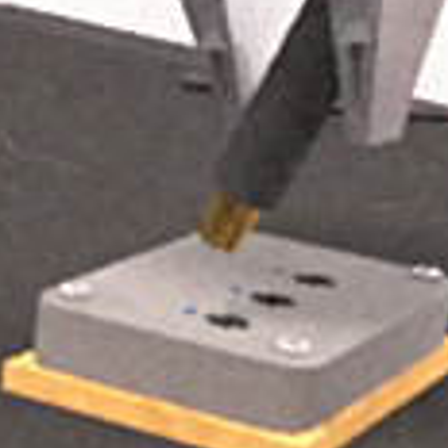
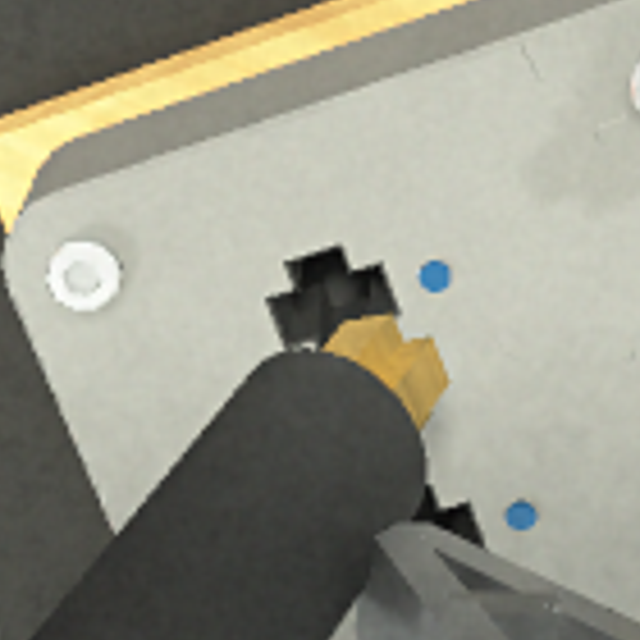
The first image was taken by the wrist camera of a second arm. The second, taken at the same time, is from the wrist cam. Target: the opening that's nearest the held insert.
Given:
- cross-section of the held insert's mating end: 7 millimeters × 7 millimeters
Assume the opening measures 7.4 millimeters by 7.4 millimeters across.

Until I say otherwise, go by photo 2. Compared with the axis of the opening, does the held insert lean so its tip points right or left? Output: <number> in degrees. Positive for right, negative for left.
+19

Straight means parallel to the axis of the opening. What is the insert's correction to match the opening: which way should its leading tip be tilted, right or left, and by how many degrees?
Left, 19 degrees

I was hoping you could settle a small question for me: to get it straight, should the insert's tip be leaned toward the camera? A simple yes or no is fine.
No

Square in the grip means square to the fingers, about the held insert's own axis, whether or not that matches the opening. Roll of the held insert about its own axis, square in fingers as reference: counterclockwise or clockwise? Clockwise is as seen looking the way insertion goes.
Counterclockwise

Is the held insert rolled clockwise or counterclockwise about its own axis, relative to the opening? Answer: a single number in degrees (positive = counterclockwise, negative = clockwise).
+1

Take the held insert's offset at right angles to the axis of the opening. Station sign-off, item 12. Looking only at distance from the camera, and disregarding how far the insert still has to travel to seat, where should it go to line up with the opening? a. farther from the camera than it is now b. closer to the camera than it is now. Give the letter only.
a

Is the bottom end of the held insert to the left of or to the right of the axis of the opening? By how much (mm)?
3.8 mm right

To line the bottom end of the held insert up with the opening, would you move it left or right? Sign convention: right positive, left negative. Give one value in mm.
-3.8
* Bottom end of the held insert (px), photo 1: (216, 241)
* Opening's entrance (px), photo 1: (227, 321)
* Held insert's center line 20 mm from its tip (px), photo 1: (278, 127)
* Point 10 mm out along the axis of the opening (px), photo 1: (238, 259)
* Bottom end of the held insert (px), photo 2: (390, 366)
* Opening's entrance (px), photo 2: (332, 306)
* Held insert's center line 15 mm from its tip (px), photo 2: (290, 499)
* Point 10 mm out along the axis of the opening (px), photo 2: (324, 372)
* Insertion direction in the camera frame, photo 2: [0.20, -0.47, 0.86]
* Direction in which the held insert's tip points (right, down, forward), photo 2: [0.50, -0.53, 0.68]
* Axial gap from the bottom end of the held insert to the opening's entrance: 11.9 mm
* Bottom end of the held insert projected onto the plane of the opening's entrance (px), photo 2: (395, 287)
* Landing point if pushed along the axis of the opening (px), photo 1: (203, 315)
